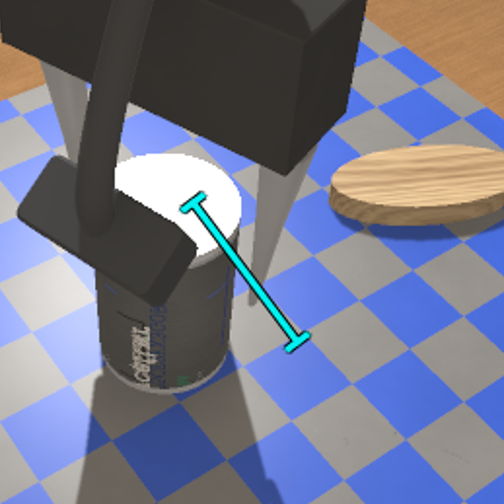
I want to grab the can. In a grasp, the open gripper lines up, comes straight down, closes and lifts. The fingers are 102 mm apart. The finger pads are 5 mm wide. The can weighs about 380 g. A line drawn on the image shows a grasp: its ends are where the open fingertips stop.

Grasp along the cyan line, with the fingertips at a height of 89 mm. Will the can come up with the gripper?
No
